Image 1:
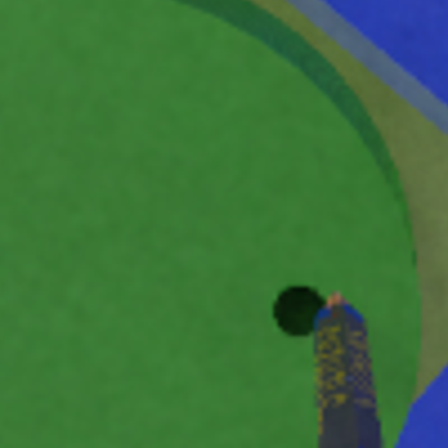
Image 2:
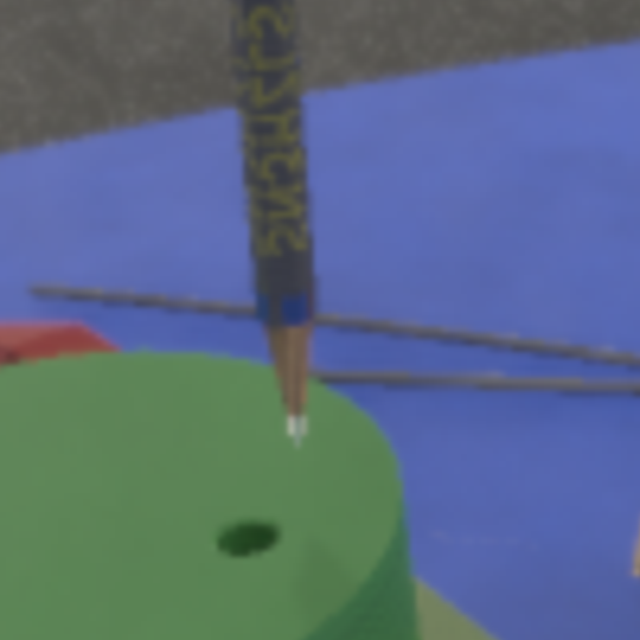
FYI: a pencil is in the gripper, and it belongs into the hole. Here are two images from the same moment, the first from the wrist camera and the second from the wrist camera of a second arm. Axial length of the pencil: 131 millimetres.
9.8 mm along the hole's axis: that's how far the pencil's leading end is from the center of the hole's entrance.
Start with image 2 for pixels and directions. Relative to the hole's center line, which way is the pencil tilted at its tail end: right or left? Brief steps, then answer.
Leading end at [298, 445]
50 mm back along its center line: [265, 53]
If it were straight, that would be at [243, 58]
The difference has a component of 23.1 px right
At about 9.15 px/mm, that's 23.1 / 9.15 = 2.5 mm
Its tail end leans asin(2.5 / 50) = 3° that way, so its leading end points left
Final answer: Right
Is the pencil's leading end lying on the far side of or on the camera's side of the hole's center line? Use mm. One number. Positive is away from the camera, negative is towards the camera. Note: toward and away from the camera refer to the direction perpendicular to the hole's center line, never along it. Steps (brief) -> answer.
Image 2: leading end at [298, 445], hole at [247, 536]
Image 1: leading end at [335, 292], hole at [299, 312]
Let g be the gap along the axis, d the offset away from image 2's camera, and s the offset to the right in image 2
s ≈ 7.8 mm
In image 2 it looks 9.9 mm out along the axis: 0.86 g + 0.51 d - 0.01 s = 9.9
In image 1 it looks -3.4 mm out along the axis: 0.31 g - 0.79 d - 0.52 s = -3.4
Solving: g = 9.8 mm, d = 3.0 mm
Final answer: 3.0
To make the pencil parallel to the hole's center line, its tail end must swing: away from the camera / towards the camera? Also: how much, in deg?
Towards, 1 deg
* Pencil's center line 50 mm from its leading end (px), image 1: [346, 410]
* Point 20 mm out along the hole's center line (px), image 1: [294, 358]
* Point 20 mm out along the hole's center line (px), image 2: [223, 393]
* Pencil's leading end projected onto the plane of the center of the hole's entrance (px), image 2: [308, 513]
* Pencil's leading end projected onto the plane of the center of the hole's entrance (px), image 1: [336, 271]
